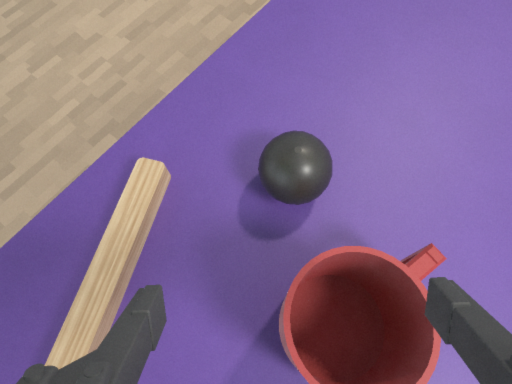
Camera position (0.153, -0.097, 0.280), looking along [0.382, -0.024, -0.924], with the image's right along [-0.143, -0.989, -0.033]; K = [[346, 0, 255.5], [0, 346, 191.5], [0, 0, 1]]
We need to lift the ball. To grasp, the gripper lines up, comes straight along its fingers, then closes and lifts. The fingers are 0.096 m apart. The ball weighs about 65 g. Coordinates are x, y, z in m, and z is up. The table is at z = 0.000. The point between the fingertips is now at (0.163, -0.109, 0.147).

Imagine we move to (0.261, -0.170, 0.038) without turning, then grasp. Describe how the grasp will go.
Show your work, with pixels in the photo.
Open fingertips: (277, 172) and (402, 168)
Their height above the table: 0.038 m
Way in: a finger hits the ball at (277, 180).
Answer: A finger hits the ball on the way in.

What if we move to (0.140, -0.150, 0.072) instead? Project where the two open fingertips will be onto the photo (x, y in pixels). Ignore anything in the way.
(278, 347) and (455, 343)

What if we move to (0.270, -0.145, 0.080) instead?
(240, 138) and (384, 133)

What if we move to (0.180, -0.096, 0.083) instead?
(172, 285) and (344, 281)

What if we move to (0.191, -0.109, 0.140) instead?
(167, 236) and (396, 229)

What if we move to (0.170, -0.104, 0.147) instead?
(152, 286) and (408, 279)

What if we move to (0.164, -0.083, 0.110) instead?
(132, 316) and (338, 311)

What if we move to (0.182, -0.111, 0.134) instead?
(176, 259) and (403, 253)

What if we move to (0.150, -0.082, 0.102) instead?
(136, 347) and (338, 342)
